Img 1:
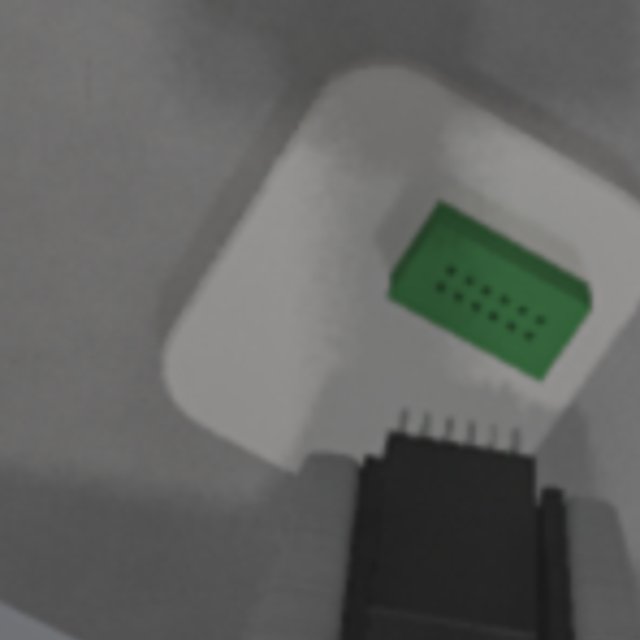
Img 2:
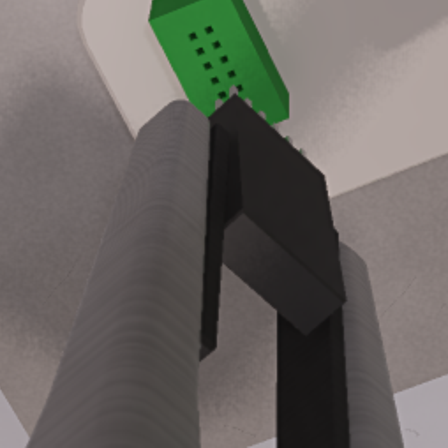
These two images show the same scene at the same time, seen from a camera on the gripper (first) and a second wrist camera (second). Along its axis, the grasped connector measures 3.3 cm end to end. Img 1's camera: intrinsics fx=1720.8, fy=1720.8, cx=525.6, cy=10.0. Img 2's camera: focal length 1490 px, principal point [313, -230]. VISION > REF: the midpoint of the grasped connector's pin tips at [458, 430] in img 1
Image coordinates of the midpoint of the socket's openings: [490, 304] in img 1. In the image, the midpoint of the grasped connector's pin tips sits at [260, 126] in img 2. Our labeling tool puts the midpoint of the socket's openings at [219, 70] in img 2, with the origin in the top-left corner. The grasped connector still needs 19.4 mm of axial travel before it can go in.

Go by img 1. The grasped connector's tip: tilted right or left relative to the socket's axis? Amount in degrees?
right, 1 degree
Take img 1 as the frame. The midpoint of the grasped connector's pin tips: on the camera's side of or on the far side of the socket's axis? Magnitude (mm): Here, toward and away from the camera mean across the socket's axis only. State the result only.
far side, 5.7 mm
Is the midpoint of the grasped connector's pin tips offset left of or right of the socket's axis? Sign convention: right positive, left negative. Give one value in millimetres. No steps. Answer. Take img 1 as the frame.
-3.4
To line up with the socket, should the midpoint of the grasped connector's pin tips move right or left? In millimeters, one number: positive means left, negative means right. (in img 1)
-3.4
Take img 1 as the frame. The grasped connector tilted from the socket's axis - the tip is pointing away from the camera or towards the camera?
towards
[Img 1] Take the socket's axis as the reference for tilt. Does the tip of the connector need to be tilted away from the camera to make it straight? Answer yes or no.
yes
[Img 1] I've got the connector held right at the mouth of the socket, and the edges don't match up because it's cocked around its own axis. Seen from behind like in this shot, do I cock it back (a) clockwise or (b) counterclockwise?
a
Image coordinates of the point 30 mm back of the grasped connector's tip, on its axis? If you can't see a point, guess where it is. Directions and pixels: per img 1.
[447, 622]
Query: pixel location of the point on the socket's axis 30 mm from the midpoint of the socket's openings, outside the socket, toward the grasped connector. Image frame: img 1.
[489, 437]
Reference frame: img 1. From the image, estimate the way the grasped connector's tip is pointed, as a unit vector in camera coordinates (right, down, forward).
[0.00, -0.38, 0.92]
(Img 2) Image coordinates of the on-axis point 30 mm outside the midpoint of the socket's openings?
[209, 191]
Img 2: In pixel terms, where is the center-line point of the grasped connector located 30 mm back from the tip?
[273, 257]
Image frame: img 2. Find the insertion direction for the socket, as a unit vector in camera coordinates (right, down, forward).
[-0.02, -0.30, 0.95]
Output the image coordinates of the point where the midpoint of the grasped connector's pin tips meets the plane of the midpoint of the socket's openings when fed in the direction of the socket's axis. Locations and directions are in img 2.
[262, 53]
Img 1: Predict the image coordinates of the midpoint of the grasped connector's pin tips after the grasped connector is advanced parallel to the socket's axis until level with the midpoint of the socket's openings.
[461, 345]
